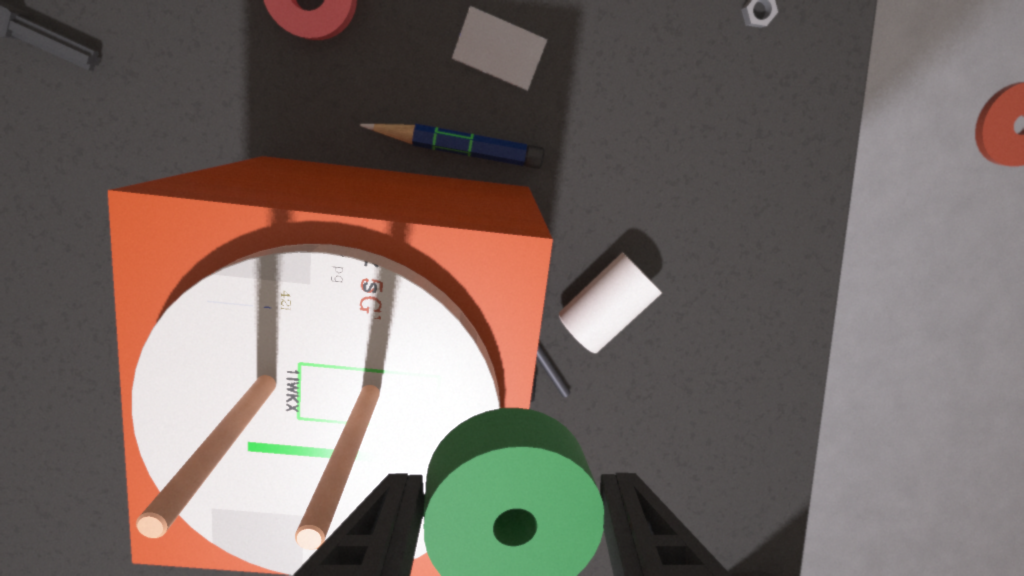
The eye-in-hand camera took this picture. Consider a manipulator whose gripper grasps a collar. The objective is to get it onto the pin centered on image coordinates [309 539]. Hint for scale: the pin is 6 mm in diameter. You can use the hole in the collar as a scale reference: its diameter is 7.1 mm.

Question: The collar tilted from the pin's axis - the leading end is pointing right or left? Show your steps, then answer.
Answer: Leading end at x=507, y=479
10 mm back along its center line: x=513, y=515
If it were straight, that would be at x=508, y=515
The difference has a component of 4.5 px right
At about 6.13 px/mm, that's 4.5 / 6.13 = 0.7 mm
Its back end leans asin(0.7 / 10) = 4° that way, so its leading end points left
Answer: left

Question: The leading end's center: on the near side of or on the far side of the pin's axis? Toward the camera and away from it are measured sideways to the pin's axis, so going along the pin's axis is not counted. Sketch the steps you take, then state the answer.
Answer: Leading end at x=507, y=479, pin at x=309, y=539
Gap along the axis ≈ 11.1 mm
Pushed straight on, it lands at x=505, y=446
Its miss has a component of 127.4 px to the near side
Scale that way ≈ 4.37 px/mm
Offset = 127.4 / 4.37 = 29.2 mm
Answer: near side
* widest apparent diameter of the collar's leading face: 162 px
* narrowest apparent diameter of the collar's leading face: 138 px
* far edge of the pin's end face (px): x=307, y=549
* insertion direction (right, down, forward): [-0.03, -0.28, 0.96]
